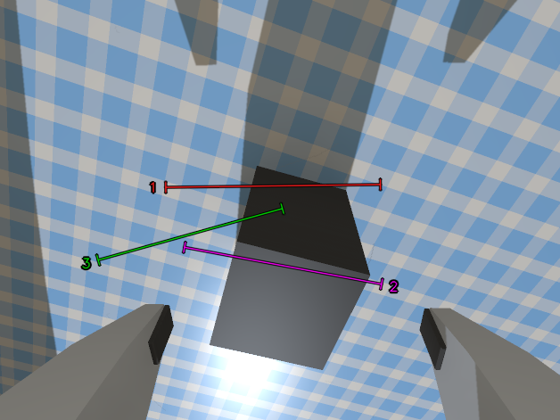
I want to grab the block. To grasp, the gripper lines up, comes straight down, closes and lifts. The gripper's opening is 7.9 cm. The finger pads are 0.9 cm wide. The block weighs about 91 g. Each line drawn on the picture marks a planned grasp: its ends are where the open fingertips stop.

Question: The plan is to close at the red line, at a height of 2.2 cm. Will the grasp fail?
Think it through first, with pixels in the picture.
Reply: Open fingertips: [165, 187] and [380, 184]
Way in: clear.
The fingers overlap it by 3.6 cm from their tips.
Width at the pads: 3.8 cm
Once gripped, the pads press on it about 5° from head-on.
Weight: about 91 g
Center of mass: [286, 257], 2.6 cm horizontally from the middle of where it's gripped
The pads can hold that.
Answer: No.
